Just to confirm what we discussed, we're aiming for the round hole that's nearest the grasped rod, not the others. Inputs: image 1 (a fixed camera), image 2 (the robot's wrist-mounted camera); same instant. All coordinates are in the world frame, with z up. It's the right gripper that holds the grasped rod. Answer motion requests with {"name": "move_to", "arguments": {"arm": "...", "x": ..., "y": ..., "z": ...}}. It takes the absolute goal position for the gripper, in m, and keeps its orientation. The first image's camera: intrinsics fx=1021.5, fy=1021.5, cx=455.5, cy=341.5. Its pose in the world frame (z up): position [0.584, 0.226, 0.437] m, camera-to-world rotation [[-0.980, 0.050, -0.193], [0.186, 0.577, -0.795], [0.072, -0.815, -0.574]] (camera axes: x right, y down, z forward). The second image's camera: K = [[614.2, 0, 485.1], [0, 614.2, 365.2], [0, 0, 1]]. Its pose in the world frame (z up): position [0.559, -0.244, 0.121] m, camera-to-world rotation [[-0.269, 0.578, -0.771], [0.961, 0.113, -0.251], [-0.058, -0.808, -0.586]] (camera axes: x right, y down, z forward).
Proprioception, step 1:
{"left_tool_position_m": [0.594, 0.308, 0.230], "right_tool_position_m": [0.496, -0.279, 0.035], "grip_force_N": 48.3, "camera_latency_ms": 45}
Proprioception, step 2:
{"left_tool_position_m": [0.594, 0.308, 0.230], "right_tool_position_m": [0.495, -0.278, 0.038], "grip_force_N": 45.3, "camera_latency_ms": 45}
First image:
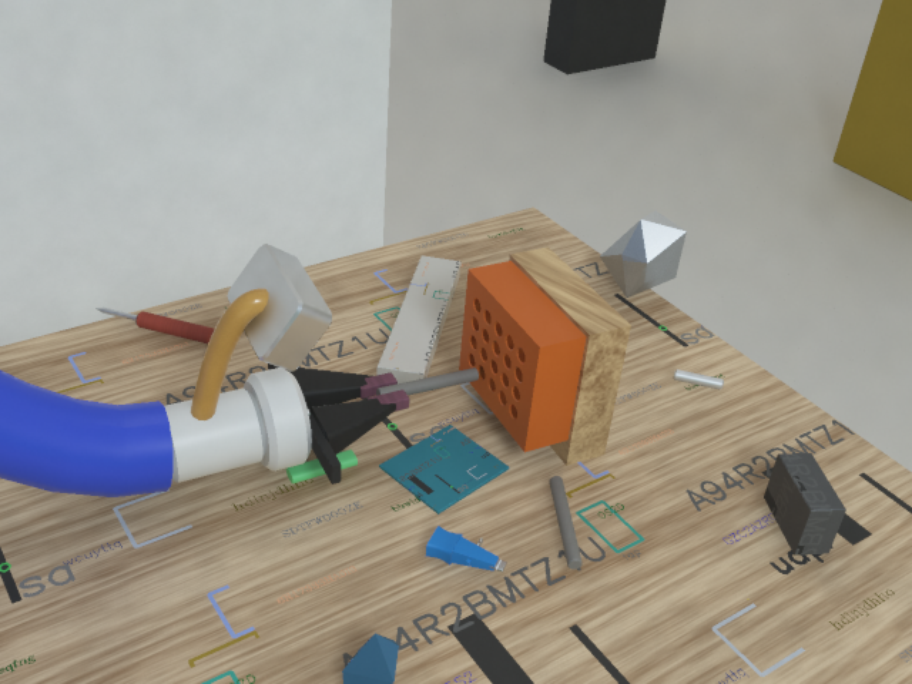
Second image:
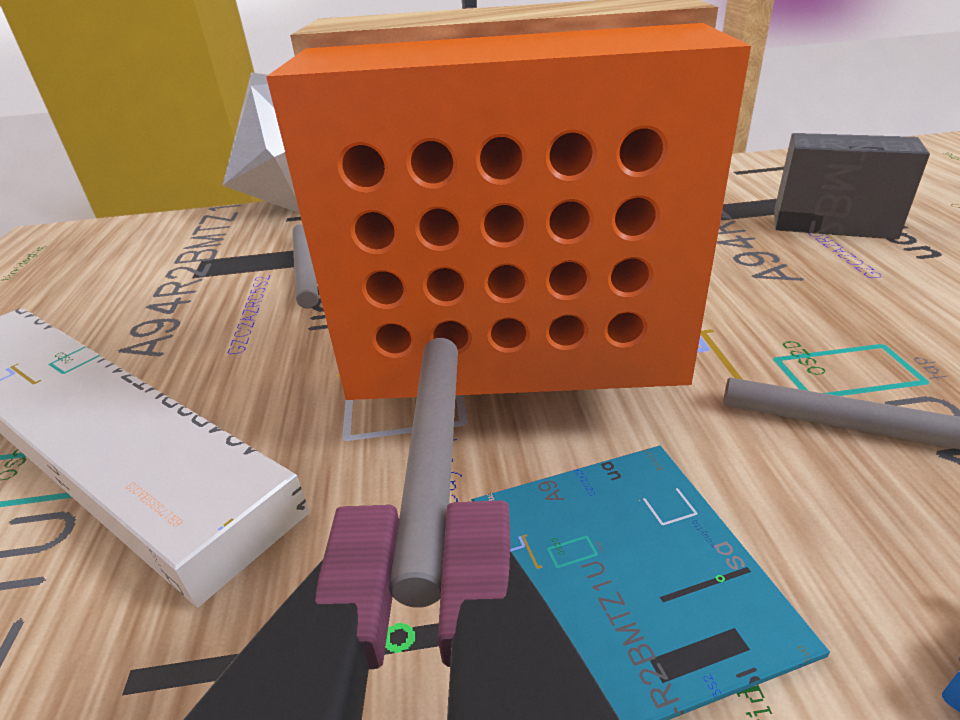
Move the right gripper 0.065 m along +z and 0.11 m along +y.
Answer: {"name": "move_to", "arguments": {"arm": "right", "x": 0.495, "y": -0.168, "z": 0.103}}
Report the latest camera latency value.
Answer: 45 ms
